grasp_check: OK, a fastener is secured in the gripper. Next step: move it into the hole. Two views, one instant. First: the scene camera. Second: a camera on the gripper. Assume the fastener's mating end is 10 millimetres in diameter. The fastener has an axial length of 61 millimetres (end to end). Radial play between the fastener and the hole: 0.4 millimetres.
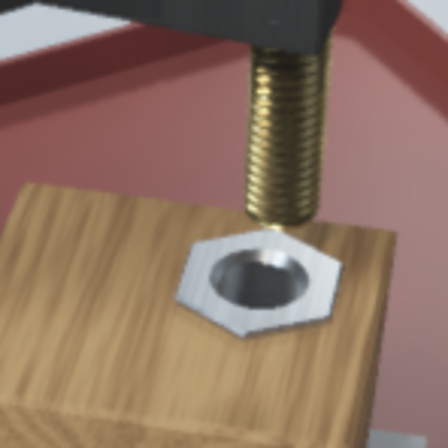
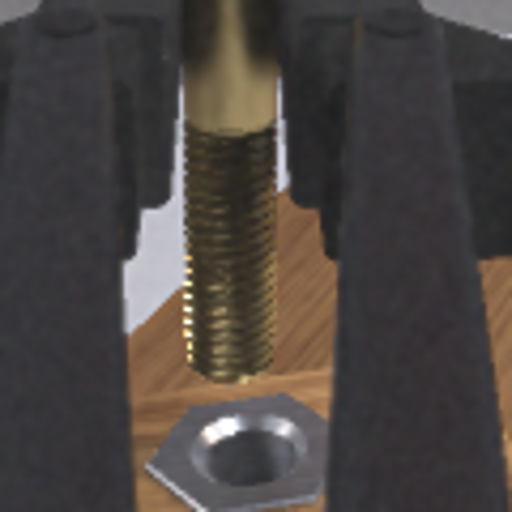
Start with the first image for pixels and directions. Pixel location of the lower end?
[281, 208]

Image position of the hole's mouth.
[259, 278]

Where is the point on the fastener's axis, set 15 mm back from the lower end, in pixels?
[287, 114]

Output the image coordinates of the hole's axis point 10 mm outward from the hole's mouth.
[264, 217]

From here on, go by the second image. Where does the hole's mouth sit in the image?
[248, 449]

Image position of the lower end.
[230, 362]

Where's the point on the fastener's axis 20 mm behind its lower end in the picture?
[230, 206]

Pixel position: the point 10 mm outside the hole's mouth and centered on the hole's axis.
[240, 379]

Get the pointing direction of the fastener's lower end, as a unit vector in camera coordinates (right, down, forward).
[0.00, 0.95, 0.32]

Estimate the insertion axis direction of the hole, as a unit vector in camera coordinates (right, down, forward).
[0.10, 0.94, 0.31]

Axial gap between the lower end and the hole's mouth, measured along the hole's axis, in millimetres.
11.2 mm

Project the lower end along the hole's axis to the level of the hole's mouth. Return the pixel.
[239, 439]

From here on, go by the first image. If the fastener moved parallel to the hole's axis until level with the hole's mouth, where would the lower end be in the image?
[275, 277]

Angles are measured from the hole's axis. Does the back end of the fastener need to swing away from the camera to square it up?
Yes

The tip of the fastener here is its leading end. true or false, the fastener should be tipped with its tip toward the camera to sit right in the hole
true

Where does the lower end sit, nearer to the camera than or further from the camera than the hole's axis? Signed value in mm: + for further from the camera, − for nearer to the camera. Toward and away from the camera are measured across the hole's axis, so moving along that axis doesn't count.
0.5

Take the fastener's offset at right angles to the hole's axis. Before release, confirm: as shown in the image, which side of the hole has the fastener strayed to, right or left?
Right

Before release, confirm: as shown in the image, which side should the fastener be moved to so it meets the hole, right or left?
Left
